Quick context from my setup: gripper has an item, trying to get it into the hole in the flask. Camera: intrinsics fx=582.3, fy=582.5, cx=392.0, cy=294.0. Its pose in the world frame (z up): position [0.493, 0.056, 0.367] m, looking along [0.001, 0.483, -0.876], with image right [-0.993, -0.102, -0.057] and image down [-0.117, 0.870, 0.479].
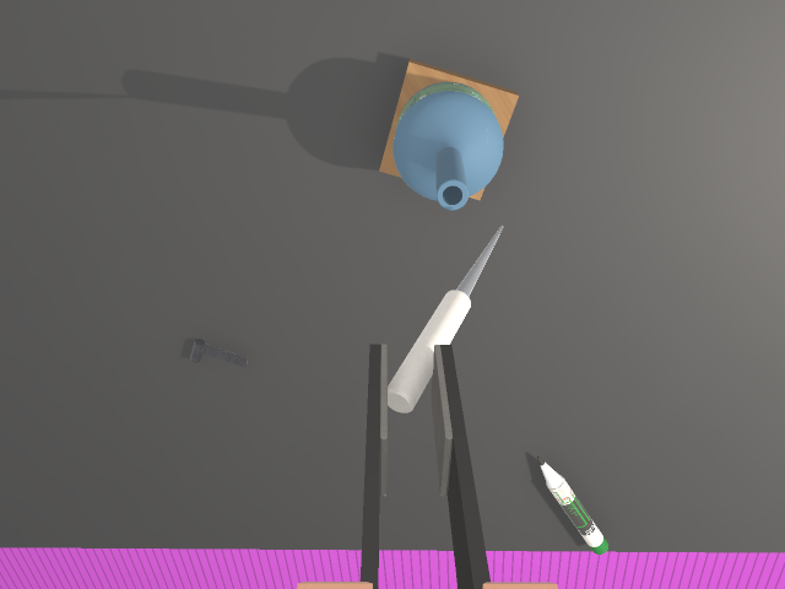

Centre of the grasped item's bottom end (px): [502, 226]
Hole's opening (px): [452, 195]
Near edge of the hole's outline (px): [450, 186]
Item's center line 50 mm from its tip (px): [462, 294]
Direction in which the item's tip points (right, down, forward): [0.42, -0.57, 0.71]
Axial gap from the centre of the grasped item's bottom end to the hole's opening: 13 mm
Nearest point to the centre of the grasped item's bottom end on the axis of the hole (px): [453, 206]
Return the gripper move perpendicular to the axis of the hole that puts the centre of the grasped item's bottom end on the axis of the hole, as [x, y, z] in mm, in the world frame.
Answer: [21.5, -6.1, 0.0]
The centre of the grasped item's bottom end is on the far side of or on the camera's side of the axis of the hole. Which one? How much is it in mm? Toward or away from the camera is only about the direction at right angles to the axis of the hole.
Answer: Far side, 13 mm
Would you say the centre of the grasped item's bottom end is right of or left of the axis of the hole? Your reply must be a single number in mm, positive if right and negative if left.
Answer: +18
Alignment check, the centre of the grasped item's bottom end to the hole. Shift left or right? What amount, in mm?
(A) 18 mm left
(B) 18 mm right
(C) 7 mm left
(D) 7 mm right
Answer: A
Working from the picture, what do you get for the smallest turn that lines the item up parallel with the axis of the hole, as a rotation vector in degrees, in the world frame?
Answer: [11, -21, 0]
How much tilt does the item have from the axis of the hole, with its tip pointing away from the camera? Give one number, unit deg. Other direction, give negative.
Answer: -3.8
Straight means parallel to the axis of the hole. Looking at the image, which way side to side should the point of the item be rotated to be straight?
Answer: Left
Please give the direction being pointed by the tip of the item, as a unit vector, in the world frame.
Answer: [-0.35, -0.19, -0.92]
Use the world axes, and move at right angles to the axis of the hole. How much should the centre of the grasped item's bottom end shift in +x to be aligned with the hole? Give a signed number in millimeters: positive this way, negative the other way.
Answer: +21
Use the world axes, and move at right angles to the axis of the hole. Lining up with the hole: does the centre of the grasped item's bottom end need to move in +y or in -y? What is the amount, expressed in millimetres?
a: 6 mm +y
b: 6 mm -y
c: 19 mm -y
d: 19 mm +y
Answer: b
